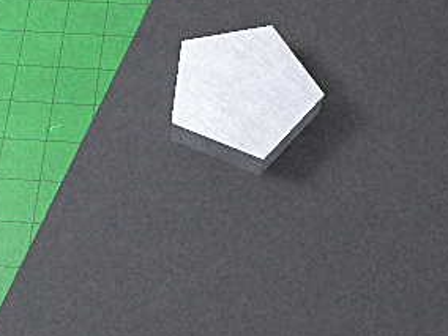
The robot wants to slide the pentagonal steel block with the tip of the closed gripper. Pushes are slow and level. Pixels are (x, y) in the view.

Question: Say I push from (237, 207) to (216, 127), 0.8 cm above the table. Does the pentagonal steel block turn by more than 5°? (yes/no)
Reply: yes
